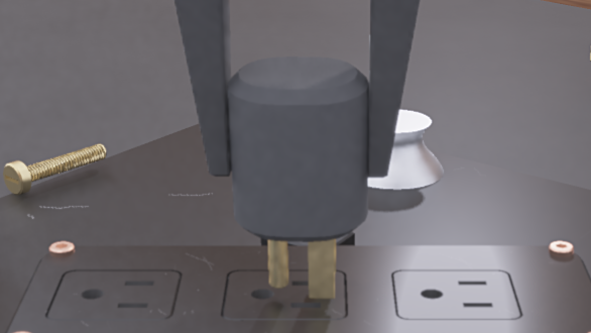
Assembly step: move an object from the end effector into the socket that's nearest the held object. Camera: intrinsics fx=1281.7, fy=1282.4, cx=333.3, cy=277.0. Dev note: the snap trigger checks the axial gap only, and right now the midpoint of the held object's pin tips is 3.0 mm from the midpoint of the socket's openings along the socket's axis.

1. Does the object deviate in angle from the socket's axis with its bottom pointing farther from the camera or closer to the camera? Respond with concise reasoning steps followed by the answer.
Bottom at [302, 284]
50 mm back along its center line: [298, 97]
If it were straight, that would be at [301, 92]
The difference has a component of 4.5 px closer to the camera
At about 1.28 px/mm, that's 4.5 / 1.28 = 3.5 mm
Its rear end leans asin(3.5 / 50) = 4° that way, so its bottom points farther from the camera
Final answer: farther

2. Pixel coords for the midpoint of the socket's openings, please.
[285, 294]

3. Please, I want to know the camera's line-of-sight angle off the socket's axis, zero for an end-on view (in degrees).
64

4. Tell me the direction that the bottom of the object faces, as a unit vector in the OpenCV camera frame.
[0.01, 0.87, 0.49]

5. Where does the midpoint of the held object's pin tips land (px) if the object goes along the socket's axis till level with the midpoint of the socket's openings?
[302, 295]
